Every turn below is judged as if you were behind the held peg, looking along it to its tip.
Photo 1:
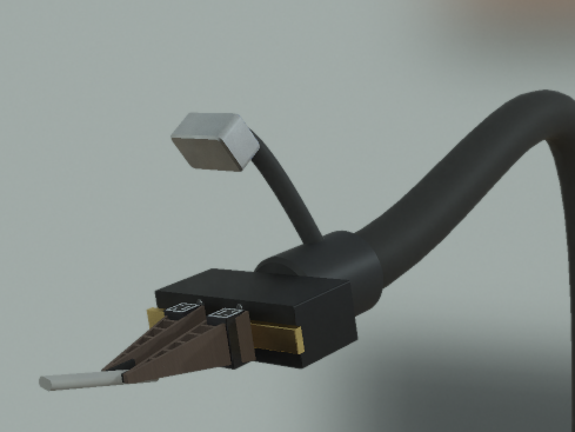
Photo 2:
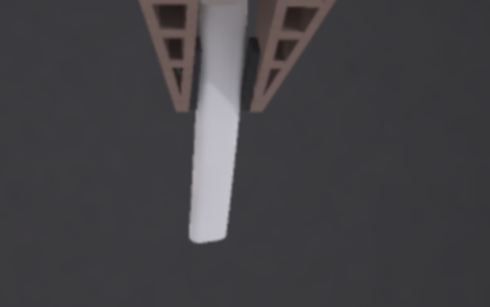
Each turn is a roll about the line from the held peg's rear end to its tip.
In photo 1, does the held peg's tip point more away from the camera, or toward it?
Toward
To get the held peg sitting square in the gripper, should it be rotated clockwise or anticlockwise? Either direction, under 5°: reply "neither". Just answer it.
Clockwise
